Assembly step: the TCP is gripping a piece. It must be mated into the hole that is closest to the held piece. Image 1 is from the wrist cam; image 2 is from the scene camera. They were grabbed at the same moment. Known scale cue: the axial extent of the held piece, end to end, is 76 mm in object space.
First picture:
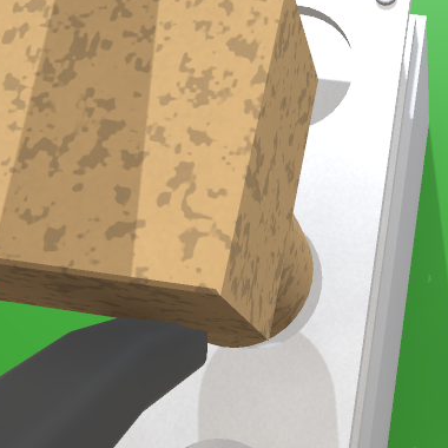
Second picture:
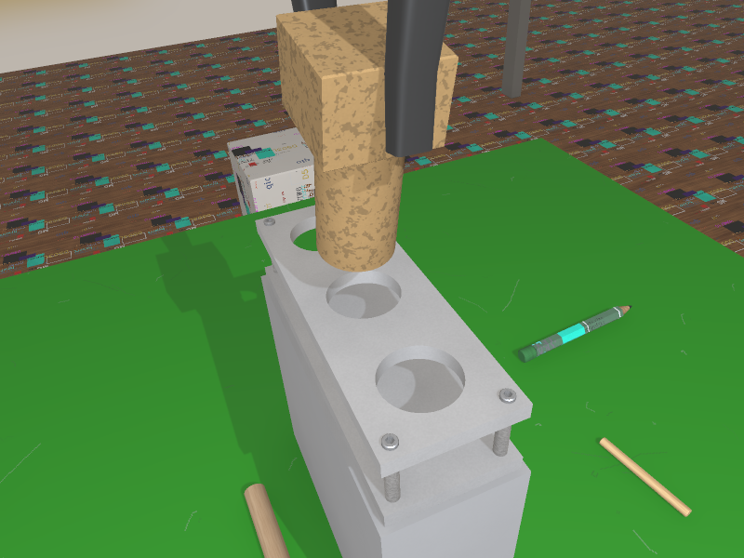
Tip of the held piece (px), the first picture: x=238, y=271
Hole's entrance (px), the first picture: x=254, y=279
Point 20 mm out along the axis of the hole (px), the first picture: x=234, y=274
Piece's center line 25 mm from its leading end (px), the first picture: x=206, y=234
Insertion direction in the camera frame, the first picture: [0.09, 0.19, 0.98]
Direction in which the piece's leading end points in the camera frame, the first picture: [0.09, 0.37, 0.92]
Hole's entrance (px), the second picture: x=363, y=293
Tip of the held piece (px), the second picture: x=355, y=243
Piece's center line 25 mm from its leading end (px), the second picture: x=358, y=188
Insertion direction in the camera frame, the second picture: [0.05, 0.79, 0.62]
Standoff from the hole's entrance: 24.3 mm
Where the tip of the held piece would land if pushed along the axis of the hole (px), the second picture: x=360, y=295
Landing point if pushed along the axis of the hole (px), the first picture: x=263, y=277

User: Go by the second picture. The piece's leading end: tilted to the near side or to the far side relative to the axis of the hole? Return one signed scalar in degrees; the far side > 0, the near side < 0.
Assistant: +9.3

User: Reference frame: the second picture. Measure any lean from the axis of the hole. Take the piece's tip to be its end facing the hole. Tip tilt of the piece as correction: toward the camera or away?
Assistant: As correction, the tip should be tilted 9.3° toward the camera.

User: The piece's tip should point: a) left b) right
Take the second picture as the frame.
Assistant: b

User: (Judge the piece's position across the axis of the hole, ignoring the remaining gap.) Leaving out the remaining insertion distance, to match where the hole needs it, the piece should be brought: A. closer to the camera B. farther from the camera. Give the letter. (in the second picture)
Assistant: B

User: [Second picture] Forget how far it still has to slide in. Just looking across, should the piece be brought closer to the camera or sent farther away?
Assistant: farther away
